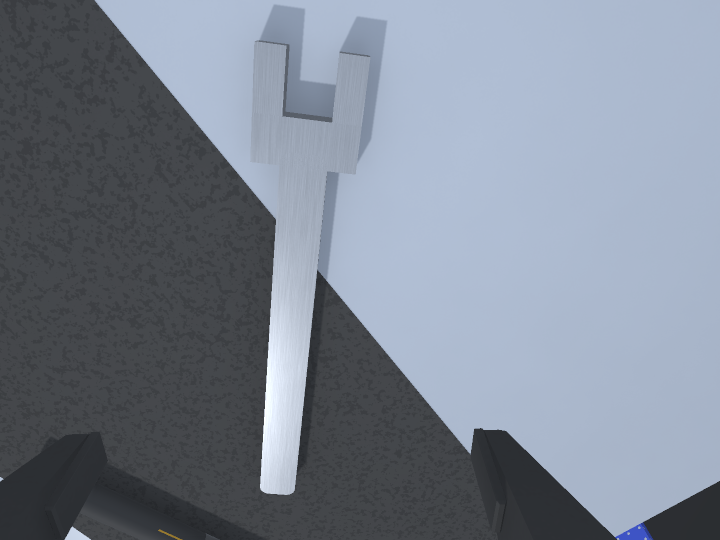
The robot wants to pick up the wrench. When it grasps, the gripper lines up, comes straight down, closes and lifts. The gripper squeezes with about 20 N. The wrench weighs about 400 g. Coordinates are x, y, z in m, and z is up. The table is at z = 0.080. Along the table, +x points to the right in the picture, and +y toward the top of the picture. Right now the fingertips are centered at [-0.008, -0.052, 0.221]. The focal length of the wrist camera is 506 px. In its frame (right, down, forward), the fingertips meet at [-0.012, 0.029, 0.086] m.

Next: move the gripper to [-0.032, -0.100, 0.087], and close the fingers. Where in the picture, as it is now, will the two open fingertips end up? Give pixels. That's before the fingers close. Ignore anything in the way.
[202, 302] and [341, 301]

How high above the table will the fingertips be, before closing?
0.007 m

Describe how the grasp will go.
It's held firmly, and lifts cleanly.

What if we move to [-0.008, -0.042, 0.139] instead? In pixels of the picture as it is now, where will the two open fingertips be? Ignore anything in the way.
[212, 220] and [416, 220]

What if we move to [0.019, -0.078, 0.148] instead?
[306, 334] and [499, 333]

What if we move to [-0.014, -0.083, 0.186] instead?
[166, 434] and [407, 431]
